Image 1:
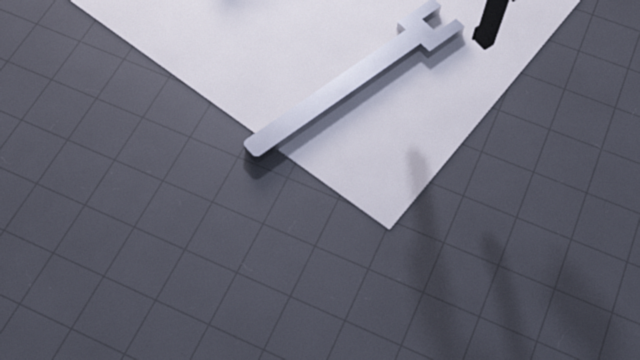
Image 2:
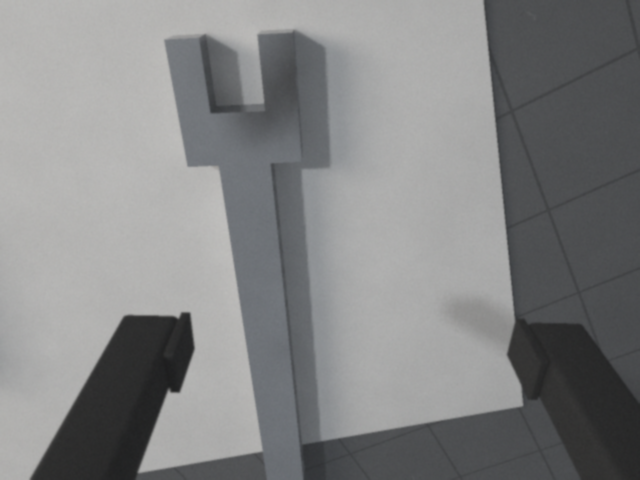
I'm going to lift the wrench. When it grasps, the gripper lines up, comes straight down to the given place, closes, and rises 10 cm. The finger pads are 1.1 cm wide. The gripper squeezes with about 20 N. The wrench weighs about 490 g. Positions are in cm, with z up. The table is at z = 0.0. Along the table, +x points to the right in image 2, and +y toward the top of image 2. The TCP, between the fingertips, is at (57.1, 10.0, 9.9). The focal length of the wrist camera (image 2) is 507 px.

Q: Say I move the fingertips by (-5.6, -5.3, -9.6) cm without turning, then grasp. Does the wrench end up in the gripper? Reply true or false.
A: true
